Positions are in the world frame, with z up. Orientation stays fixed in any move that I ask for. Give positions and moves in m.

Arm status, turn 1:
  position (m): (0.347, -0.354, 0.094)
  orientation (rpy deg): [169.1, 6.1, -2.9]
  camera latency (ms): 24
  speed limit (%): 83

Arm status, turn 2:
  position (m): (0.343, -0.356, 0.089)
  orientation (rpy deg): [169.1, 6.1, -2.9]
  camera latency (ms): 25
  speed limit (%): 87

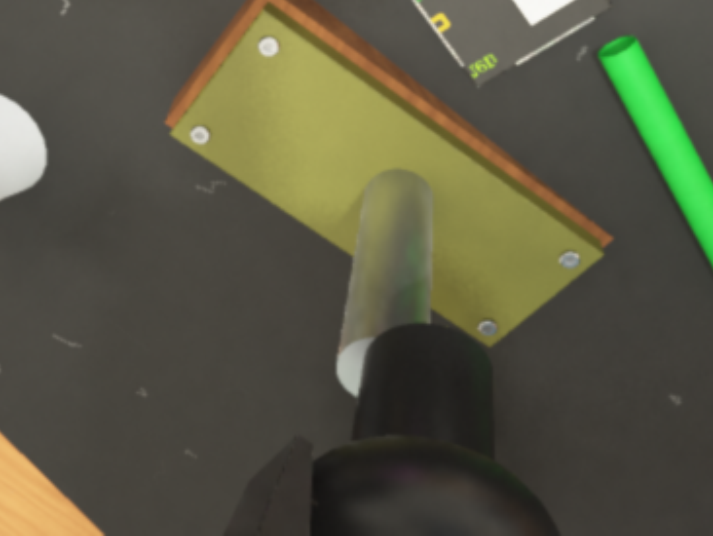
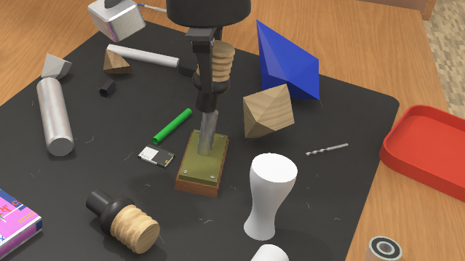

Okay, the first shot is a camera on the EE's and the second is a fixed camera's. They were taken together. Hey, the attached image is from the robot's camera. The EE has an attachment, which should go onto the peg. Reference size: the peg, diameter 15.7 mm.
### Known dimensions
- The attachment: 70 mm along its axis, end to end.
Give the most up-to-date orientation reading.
[169.1, 6.1, -2.9]
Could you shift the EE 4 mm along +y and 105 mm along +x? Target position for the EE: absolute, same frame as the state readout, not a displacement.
(0.448, -0.352, 0.089)
